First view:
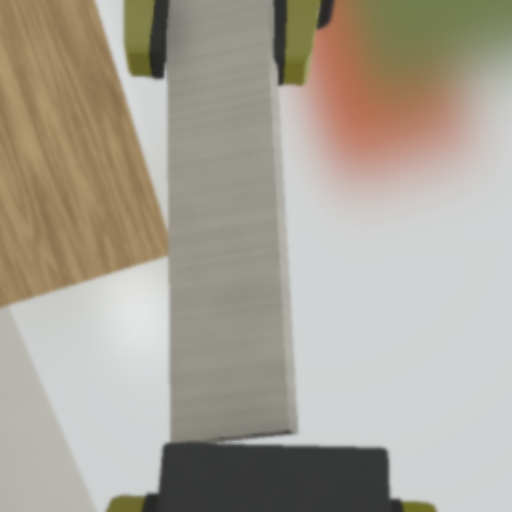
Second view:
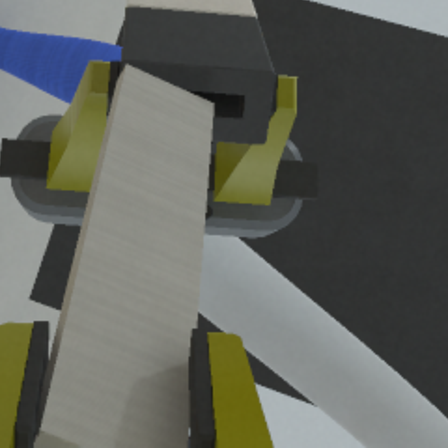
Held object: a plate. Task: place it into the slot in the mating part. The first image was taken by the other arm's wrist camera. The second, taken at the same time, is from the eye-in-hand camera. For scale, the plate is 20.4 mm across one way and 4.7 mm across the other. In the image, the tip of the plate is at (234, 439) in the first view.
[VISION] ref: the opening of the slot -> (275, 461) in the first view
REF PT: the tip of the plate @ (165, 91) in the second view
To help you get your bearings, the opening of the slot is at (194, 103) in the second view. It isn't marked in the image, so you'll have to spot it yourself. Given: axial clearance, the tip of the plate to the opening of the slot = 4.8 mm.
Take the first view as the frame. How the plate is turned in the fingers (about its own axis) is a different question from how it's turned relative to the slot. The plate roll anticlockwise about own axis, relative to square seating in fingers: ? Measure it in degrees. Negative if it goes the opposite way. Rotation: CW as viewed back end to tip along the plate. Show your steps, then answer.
Across its tip, its midline runs from (176, 445) to (294, 432)
Square in the fingers, that would run from (170, 442) to (297, 435)
So it's rolled about 22° clockwise
Final answer: -22
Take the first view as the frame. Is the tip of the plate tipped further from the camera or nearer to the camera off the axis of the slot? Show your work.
Tip at (234, 439)
50 mm back along its center line: (224, 156)
If it were straight, that would be at (248, 180)
The difference has a component of 27.6 px nearer to the camera
At about 3.02 px/mm, that's 27.6 / 3.02 = 9.1 mm
Its back end leans asin(9.1 / 50) = 10° that way, so its tip points further from the camera
Final answer: Further
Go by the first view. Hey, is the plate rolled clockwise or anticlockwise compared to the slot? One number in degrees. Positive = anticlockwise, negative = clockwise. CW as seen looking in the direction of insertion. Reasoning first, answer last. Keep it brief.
Across its tip, its midline runs from (176, 445) to (294, 432)
Matched to the slot, that would run from (170, 443) to (297, 435)
So it's rolled about 21° clockwise
Final answer: -21
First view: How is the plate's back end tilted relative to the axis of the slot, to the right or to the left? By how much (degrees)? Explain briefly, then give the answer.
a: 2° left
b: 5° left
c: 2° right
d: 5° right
Tip at (234, 439)
50 mm back along its center line: (224, 156)
If it were straight, that would be at (248, 180)
The difference has a component of 23.7 px to the left
At about 5.41 px/mm, that's 23.7 / 5.41 = 4.4 mm
Its back end leans asin(4.4 / 50) = 5° that way, so its tip points to the right
Final answer: b
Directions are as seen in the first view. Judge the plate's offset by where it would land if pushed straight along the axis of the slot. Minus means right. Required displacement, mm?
-6.7 mm
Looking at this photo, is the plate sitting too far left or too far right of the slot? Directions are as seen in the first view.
It's sitting too far left.
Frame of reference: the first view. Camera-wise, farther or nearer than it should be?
Farther
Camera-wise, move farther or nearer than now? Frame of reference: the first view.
Nearer
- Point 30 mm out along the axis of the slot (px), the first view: (281, 288)
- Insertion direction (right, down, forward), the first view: [-0.01, 0.85, -0.53]
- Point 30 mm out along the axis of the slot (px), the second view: (201, 170)
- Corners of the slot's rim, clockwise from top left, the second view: (146, 87), (245, 95), (242, 119), (144, 111)
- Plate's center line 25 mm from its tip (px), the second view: (154, 166)
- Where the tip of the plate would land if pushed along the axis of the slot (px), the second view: (165, 82)
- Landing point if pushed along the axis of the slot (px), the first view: (232, 468)
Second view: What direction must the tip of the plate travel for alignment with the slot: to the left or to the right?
Right
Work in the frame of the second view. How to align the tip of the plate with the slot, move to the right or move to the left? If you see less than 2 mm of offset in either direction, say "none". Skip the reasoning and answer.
Right
